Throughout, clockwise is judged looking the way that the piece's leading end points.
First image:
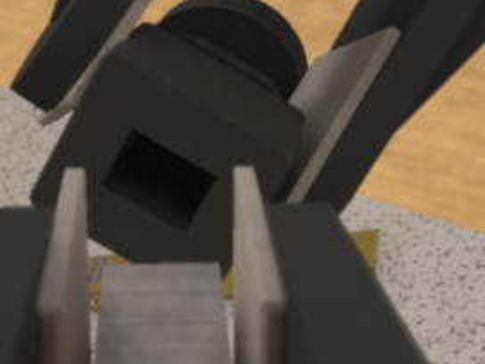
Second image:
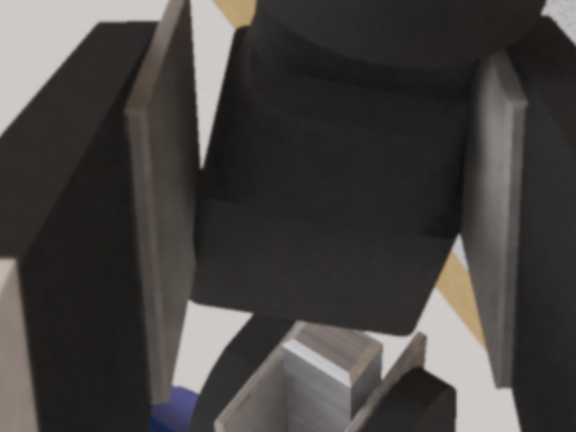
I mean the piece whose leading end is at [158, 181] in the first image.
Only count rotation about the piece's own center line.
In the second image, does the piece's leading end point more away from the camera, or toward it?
Away
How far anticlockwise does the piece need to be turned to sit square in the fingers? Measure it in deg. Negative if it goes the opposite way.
8
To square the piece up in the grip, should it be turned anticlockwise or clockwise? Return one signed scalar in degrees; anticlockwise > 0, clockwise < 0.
8
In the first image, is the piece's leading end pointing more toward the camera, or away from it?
Toward
